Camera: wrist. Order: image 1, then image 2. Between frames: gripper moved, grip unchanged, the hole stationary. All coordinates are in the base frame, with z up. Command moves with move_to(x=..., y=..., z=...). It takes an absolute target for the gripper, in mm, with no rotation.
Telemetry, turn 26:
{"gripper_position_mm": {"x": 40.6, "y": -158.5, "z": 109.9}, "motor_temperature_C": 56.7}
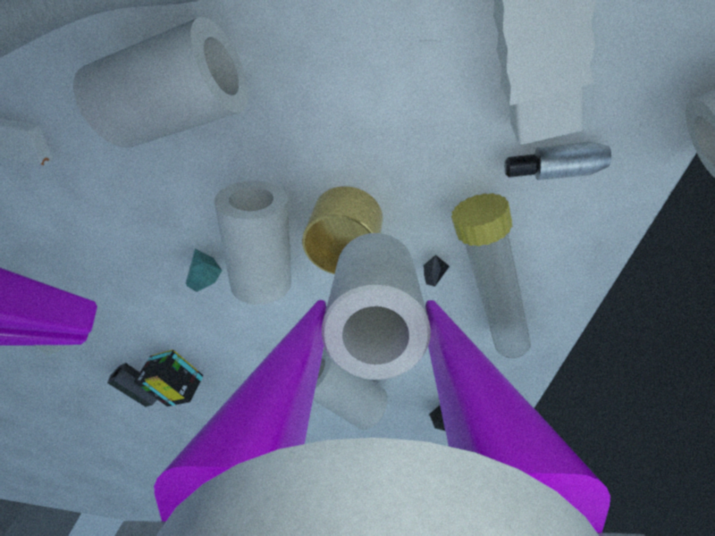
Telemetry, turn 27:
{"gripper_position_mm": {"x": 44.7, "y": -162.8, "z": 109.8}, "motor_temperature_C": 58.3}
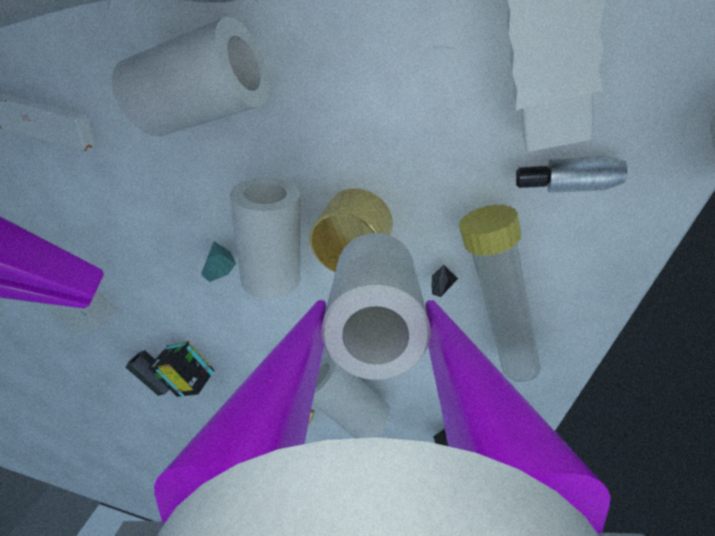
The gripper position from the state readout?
{"x": 44.7, "y": -162.8, "z": 109.8}

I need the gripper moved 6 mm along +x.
move_to(x=50.7, y=-162.8, z=109.8)

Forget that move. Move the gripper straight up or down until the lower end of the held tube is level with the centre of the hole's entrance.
move_to(x=44.7, y=-162.8, z=92.7)
